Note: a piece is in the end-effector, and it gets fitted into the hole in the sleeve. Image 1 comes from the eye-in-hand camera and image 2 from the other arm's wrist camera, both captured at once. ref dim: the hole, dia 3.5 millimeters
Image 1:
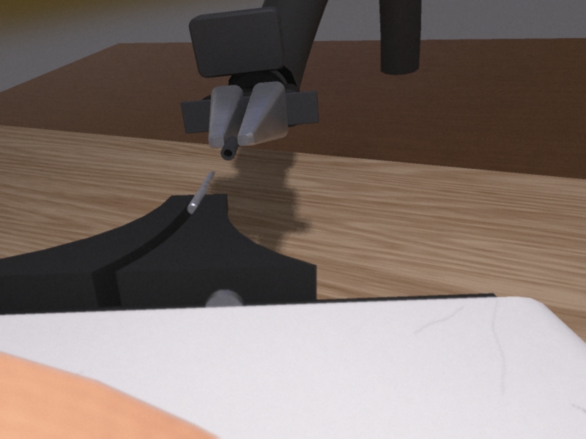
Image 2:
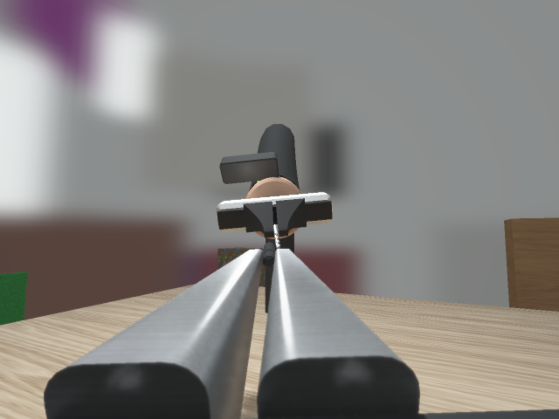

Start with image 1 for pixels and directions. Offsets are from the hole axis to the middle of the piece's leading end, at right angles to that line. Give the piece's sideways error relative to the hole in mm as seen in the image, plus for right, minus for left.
-5 mm
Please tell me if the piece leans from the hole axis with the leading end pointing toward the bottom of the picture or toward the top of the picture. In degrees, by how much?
3.6° down
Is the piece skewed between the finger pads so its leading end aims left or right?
Left
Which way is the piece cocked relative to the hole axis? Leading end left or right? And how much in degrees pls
1.1° left
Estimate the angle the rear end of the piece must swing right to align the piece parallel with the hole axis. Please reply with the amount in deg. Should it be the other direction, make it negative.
-1.1
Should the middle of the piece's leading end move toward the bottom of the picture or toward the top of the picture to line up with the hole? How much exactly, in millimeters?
5 mm up
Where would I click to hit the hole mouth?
(227, 153)
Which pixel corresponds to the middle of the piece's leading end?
(212, 174)
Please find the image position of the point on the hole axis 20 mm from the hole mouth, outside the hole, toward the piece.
(222, 165)
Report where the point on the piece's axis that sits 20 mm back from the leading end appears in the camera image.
(205, 186)
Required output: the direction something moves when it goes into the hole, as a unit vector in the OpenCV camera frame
[-0.05, -0.36, 0.93]
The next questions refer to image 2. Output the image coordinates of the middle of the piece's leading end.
(278, 249)
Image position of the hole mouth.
(269, 247)
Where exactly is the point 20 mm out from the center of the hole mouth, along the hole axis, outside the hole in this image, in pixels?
(269, 238)
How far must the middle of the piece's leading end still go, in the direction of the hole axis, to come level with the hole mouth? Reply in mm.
13 mm
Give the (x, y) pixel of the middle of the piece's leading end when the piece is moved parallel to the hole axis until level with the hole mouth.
(279, 256)
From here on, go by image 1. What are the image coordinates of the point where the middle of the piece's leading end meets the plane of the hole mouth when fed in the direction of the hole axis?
(216, 166)
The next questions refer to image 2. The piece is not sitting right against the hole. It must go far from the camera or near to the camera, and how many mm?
Near to the camera, by 5 mm.
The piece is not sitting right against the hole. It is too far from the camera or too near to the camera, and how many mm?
Too far from the camera, by 5 mm.
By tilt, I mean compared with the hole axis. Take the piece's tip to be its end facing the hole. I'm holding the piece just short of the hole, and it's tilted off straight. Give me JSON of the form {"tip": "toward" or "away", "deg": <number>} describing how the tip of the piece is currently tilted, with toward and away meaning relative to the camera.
{"tip": "away", "deg": 3.5}
